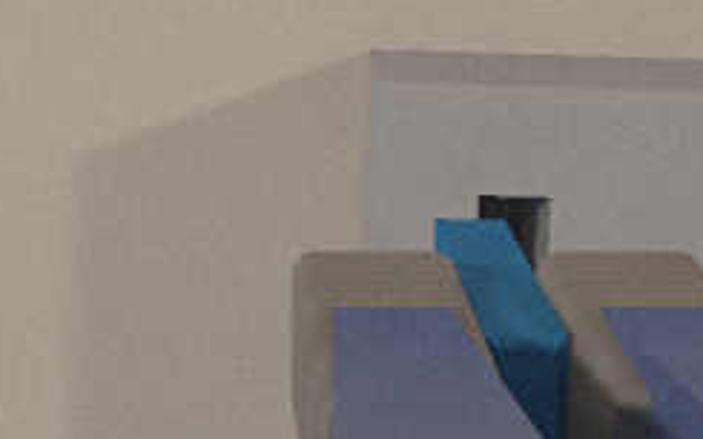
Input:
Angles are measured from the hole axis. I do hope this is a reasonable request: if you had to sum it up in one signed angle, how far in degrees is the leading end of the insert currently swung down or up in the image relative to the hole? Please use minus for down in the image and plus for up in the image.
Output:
-2°
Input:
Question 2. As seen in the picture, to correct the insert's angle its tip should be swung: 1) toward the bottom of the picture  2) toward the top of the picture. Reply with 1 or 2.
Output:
2
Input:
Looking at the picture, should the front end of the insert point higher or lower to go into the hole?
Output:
higher
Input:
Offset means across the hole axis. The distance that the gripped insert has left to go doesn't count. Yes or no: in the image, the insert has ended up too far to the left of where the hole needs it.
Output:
Yes
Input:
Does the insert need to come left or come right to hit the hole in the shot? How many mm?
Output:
Right, 6.6 mm
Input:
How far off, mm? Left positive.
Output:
6.6 mm
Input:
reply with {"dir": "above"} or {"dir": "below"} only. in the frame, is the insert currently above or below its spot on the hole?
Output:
{"dir": "above"}
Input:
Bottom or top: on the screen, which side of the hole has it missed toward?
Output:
top
